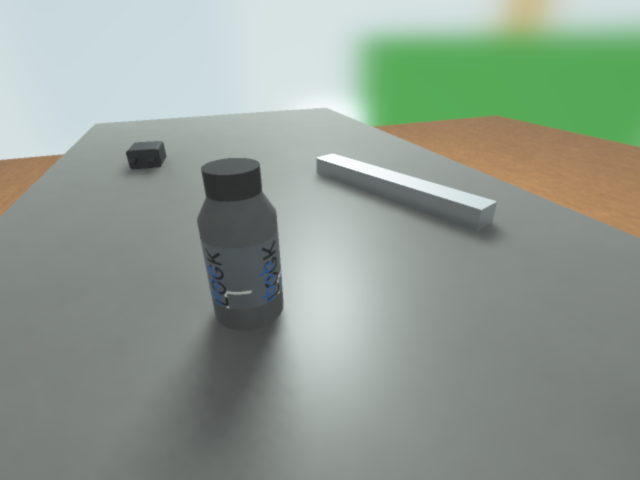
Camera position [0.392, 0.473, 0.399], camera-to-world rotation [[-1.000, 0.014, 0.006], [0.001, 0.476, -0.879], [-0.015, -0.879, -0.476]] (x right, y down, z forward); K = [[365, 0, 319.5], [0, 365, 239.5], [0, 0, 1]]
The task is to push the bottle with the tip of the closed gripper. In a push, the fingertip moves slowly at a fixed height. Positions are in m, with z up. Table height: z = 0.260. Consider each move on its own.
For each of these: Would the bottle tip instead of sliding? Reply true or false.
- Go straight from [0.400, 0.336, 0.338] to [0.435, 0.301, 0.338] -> true
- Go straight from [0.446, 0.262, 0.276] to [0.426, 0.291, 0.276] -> false
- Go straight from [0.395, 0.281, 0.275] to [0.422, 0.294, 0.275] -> false
